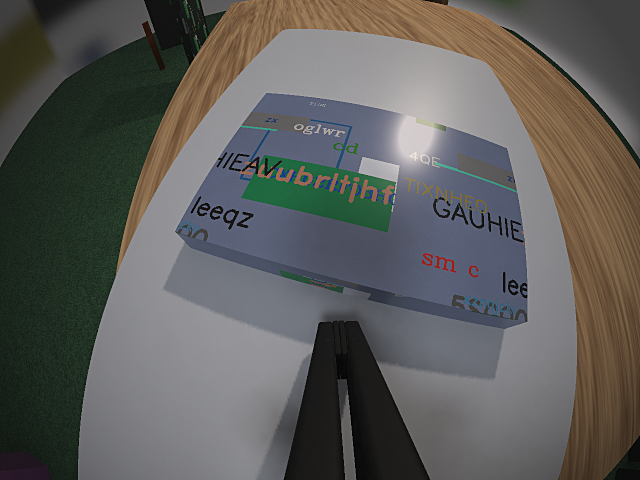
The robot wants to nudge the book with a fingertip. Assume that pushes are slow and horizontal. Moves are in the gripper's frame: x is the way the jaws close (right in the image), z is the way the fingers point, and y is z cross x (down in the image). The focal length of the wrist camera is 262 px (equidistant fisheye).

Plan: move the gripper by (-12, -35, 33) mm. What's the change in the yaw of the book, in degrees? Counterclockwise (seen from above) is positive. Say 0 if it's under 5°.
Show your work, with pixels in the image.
The push goes from (338, 333) to (310, 239).
In the image, it goes mostly up.
The center of mass is at (374, 185). Projected to the push's height, it's at (373, 189).
The push's line passes left of the center of mass.
Pushing up, left of the center of mass, turns it clockwise.
Answer: -13
